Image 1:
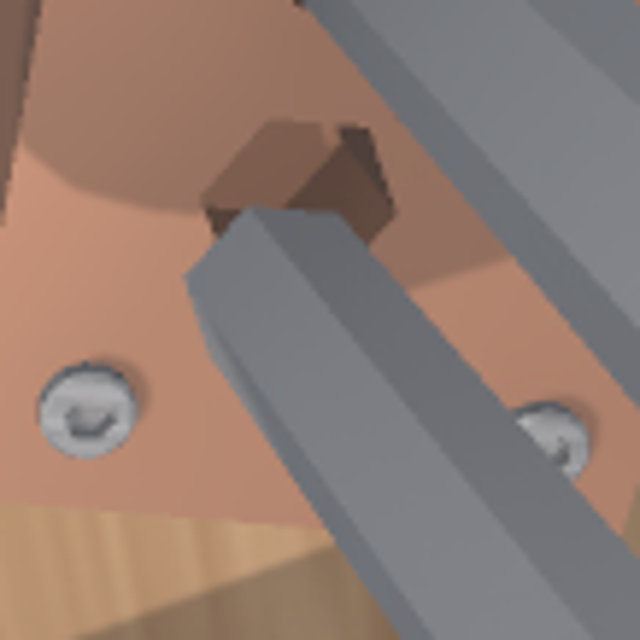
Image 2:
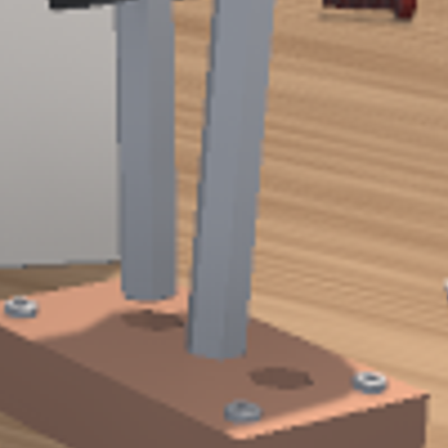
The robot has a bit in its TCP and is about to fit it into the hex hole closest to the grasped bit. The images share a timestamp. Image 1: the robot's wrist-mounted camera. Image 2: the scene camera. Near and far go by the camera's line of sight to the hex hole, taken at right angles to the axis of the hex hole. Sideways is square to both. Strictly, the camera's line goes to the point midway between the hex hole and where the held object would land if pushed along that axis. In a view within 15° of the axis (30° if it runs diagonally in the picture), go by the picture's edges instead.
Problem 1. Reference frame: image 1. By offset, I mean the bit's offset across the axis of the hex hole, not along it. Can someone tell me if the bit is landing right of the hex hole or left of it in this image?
It's landing left of it.
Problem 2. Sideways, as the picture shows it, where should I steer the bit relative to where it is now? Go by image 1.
Further right
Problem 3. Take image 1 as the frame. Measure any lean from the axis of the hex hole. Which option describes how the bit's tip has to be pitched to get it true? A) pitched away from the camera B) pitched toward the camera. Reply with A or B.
A
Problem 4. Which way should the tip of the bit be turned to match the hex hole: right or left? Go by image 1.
Right
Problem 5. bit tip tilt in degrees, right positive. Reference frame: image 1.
-3
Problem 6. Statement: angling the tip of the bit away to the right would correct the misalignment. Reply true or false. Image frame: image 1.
true
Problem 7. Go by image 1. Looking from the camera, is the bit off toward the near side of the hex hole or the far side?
Far side
